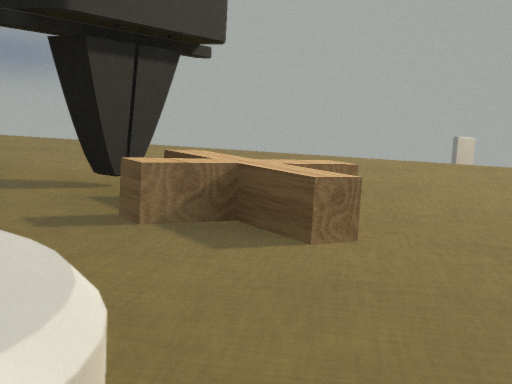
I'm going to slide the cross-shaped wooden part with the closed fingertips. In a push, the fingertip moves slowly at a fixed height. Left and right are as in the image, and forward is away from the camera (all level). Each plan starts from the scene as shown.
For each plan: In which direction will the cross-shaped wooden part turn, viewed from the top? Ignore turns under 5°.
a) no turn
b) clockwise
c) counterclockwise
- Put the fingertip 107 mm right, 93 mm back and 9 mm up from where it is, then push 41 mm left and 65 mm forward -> c
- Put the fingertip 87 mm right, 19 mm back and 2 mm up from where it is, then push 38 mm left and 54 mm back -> c
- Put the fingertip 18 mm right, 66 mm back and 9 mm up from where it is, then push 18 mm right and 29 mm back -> c
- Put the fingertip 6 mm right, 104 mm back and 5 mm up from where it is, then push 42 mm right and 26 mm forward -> a
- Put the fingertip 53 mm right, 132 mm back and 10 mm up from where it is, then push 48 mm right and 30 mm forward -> c
